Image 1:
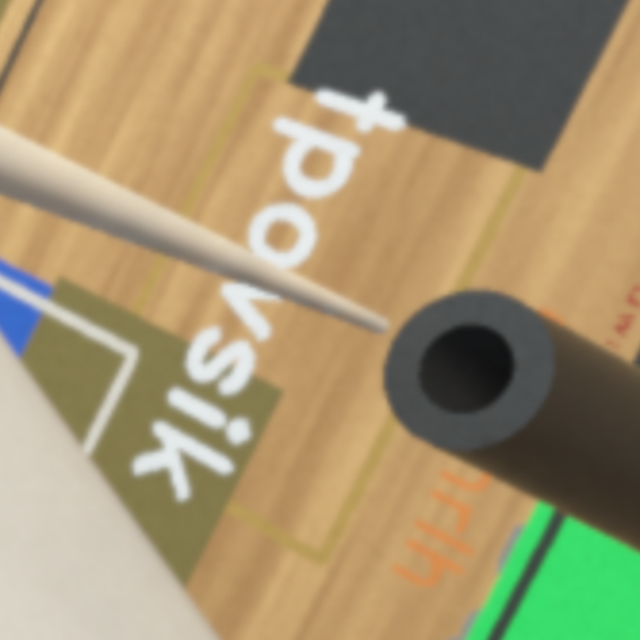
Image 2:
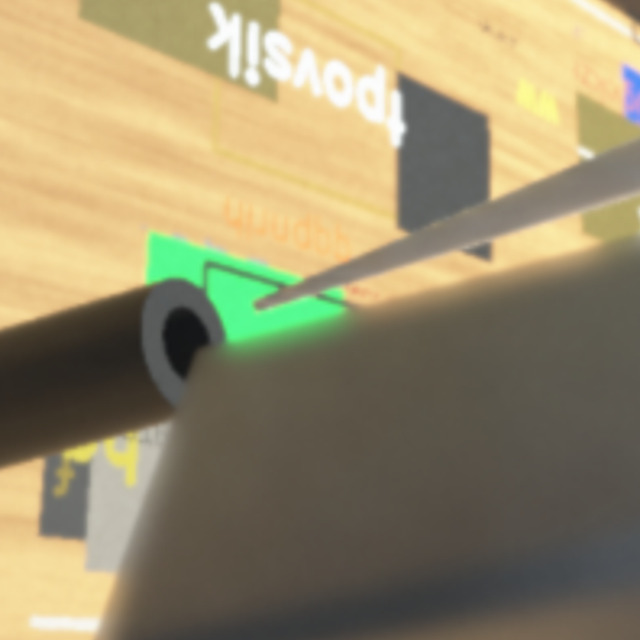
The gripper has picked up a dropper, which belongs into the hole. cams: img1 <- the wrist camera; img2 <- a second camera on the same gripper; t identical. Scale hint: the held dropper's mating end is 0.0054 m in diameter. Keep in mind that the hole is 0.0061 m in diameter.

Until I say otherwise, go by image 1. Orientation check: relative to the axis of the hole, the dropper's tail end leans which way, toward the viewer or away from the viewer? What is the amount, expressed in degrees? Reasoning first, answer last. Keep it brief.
Tip at [380, 325]
20 mm back along its center line: [146, 224]
If it were straight, that would be at [163, 209]
The difference has a component of 7.5 px away from the viewer
At about 13.03 px/mm, that's 7.5 / 13.03 = 0.6 mm
Its tail end leans asin(0.6 / 20) = 2° that way, so its tip points toward the viewer
Answer: away, 2 degrees

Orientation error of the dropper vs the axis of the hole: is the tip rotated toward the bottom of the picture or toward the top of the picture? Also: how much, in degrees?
up, 4 degrees

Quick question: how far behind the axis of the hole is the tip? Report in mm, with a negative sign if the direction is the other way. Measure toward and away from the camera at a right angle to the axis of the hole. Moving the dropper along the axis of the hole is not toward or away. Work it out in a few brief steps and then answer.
Image 1: tip at [380, 325], hole at [465, 368]
Image 2: tip at [256, 305], hole at [187, 344]
Let g be the gap along the axis, d the offset away from image 1's camera, and s the offset downward in image 1
s ≈ 0.2 mm
In image 1 it looks 5.0 mm out along the axis: 0.61 g + 0.79 d = 5.0
In image 2 it looks -1.4 mm across the axis (down is positive): -0.91 d - 0.41 s = -1.4
Solving: g = 6.3 mm, d = 1.4 mm
Answer: 1.4
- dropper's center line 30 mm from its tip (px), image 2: [594, 182]
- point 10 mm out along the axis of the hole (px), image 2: [298, 312]
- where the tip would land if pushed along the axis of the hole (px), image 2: [186, 326]
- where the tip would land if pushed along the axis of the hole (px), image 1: [446, 360]

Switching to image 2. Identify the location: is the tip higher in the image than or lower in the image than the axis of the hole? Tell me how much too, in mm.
higher, 1.3 mm

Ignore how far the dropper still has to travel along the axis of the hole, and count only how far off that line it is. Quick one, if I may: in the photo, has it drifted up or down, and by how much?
Up, 1.3 mm
